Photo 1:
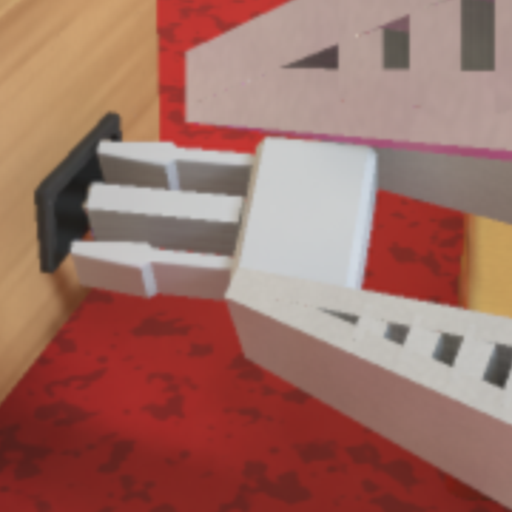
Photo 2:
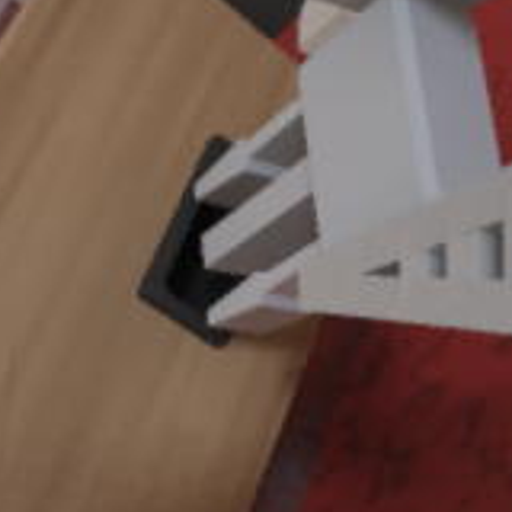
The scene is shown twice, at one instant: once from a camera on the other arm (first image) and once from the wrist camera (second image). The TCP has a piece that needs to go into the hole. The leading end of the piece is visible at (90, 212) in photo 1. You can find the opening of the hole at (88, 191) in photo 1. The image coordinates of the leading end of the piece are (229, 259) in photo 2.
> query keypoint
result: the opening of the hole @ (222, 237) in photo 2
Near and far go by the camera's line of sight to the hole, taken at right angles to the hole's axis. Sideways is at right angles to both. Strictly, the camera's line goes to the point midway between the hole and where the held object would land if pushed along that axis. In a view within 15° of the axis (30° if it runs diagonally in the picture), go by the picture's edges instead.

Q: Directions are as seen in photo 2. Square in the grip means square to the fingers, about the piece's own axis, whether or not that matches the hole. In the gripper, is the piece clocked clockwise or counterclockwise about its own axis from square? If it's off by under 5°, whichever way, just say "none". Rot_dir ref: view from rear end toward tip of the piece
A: none
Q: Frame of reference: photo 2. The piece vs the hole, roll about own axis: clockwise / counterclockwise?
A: counterclockwise
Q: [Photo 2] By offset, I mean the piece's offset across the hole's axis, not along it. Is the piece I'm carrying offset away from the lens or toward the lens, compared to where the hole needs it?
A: It's offset toward the lens.
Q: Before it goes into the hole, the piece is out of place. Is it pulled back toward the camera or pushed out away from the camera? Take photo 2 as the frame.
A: Pulled back
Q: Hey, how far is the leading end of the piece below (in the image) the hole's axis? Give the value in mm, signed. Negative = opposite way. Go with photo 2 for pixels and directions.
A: 3
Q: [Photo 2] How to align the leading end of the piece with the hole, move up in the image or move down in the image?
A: up
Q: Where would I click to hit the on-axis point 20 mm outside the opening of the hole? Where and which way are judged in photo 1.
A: (231, 217)
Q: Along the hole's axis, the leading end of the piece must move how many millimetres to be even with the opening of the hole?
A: 2 mm
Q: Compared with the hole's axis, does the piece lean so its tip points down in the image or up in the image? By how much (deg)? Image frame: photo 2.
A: down, 4°
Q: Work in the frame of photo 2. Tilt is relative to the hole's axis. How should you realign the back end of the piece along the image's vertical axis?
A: Tilt it down
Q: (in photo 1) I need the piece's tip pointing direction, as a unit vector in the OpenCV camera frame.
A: [-0.97, -0.12, 0.23]
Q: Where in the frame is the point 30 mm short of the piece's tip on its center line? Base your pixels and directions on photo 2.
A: (411, 132)
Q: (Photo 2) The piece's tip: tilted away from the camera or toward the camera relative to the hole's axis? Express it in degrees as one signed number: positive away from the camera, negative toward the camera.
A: -7
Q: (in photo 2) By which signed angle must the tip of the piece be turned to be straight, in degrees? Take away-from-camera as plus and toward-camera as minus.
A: +7°
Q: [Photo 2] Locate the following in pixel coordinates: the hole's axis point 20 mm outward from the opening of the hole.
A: (323, 178)
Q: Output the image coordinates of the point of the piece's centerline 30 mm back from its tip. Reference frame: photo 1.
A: (319, 235)
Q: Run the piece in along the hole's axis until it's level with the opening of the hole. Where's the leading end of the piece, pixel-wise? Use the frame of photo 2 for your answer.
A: (223, 263)
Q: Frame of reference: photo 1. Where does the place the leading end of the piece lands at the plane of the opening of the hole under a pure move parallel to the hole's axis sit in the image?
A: (79, 210)
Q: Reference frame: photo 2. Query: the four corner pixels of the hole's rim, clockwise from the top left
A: (224, 149), (279, 192), (221, 328), (160, 287)
